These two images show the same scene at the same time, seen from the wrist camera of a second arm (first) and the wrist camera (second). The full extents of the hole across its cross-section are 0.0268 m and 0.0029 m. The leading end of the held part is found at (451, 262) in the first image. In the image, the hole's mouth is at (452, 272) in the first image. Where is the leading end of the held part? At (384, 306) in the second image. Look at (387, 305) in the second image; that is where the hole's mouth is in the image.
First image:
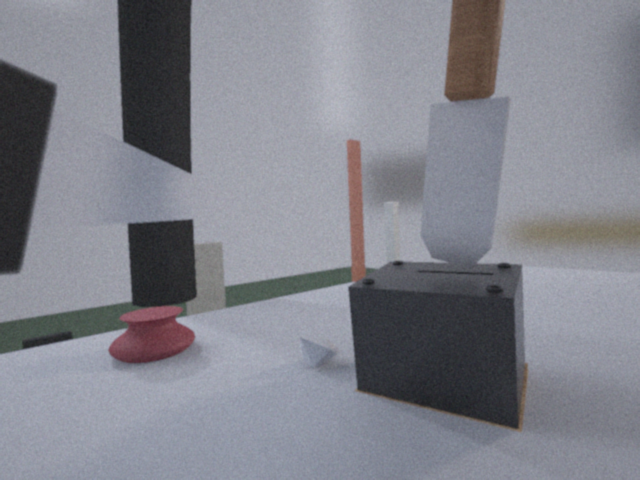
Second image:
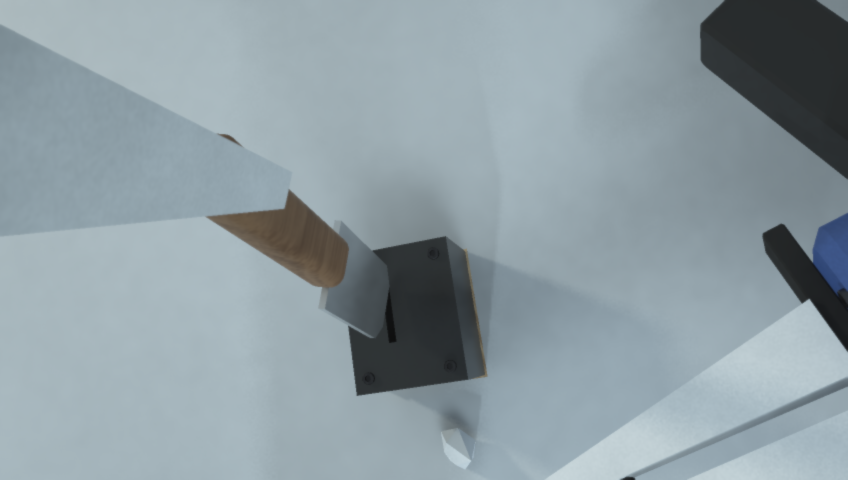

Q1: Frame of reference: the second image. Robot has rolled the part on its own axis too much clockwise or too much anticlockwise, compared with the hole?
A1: clockwise
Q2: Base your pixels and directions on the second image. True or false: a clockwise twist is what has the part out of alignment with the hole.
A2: True
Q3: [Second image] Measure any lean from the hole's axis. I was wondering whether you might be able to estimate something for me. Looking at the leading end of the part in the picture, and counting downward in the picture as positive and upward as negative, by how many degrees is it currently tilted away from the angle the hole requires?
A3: +9°
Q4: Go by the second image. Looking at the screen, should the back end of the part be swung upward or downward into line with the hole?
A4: downward
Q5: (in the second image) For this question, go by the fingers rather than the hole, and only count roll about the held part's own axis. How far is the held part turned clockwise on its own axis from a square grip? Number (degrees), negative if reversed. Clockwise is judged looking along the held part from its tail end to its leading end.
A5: -9
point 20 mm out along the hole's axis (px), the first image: (450, 218)
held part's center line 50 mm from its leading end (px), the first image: (466, 118)
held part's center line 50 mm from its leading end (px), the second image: (336, 269)
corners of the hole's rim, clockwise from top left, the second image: (379, 270), (386, 269), (396, 341), (389, 343)
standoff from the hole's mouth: 3.7 mm
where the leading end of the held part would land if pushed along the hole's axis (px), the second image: (387, 306)
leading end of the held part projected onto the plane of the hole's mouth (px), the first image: (452, 272)
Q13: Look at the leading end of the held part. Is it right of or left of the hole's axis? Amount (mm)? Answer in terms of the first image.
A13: left, 0.3 mm
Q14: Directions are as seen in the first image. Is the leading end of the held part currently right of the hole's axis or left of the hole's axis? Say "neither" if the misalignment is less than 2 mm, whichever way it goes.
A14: neither
